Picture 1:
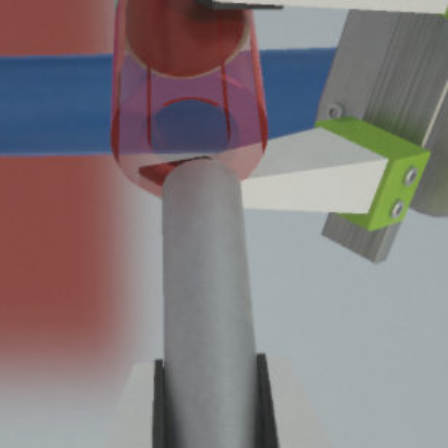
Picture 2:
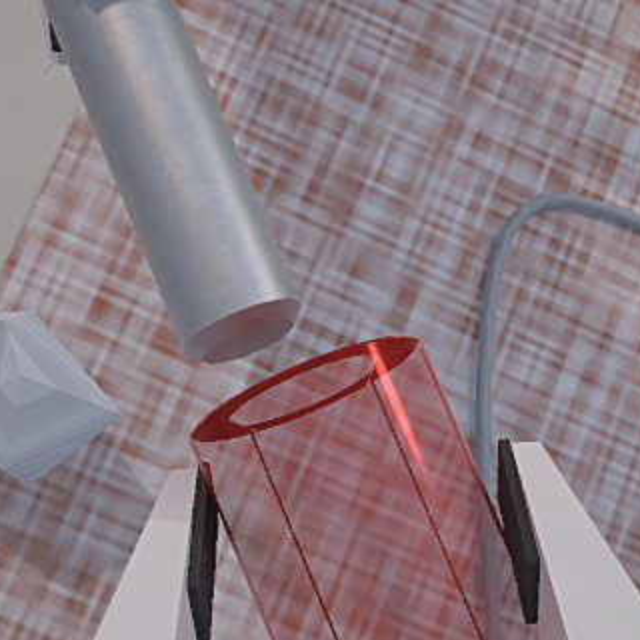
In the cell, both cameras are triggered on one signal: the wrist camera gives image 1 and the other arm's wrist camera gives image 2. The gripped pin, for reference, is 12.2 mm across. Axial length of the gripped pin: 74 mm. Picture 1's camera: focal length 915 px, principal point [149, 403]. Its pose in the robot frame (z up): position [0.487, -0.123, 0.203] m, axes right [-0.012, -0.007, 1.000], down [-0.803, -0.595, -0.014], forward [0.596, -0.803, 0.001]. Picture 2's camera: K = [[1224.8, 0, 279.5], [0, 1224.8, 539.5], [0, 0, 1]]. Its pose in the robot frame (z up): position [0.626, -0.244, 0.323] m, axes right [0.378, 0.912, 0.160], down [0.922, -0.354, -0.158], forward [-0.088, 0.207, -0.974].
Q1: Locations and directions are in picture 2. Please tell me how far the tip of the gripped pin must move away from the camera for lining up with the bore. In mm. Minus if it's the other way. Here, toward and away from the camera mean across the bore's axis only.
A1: 3
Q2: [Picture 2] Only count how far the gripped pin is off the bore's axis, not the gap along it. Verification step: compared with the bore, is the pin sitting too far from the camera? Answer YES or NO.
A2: NO
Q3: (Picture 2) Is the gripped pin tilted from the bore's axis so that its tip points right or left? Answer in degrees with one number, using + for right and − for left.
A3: 0
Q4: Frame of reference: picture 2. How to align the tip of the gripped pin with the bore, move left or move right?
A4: Right
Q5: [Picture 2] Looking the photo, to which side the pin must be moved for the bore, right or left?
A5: Right
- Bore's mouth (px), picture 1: [189, 140]
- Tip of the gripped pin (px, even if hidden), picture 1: [201, 185]
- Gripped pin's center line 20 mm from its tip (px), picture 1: [206, 278]
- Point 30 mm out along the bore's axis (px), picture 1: [194, 281]
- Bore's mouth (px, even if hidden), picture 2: [304, 391]
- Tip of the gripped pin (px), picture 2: [248, 342]
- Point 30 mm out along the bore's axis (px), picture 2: [189, 117]
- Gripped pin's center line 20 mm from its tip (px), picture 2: [172, 155]
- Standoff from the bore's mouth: 6 mm
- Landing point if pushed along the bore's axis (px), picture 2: [272, 398]
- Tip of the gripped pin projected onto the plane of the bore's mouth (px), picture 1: [199, 160]
